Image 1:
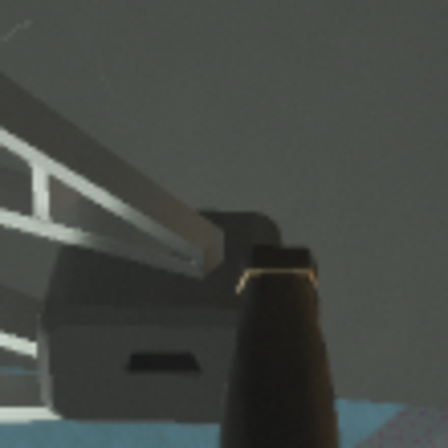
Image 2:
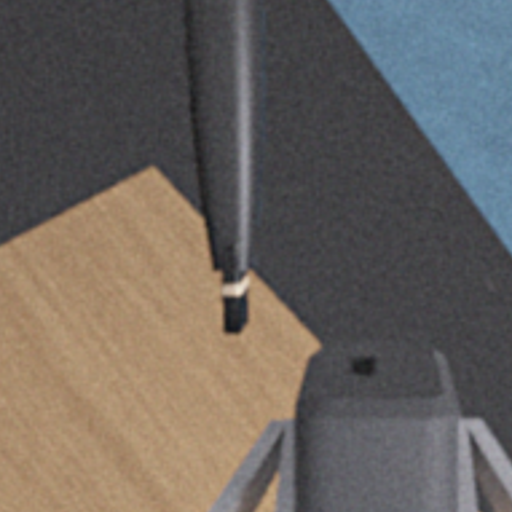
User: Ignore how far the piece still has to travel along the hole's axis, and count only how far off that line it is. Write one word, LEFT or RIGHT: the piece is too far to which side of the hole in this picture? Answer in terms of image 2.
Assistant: LEFT
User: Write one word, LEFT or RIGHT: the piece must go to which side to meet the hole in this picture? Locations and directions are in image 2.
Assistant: RIGHT
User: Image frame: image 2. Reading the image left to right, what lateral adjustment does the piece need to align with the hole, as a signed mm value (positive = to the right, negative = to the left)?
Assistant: +12.7 mm
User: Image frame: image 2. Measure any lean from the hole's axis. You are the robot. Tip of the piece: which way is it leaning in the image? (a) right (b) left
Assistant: a
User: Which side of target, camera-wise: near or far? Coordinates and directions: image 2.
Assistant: Far.
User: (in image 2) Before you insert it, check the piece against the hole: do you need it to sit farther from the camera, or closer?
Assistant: Closer
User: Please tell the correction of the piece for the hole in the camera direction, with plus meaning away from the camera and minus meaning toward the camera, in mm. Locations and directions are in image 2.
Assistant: -12.2 mm
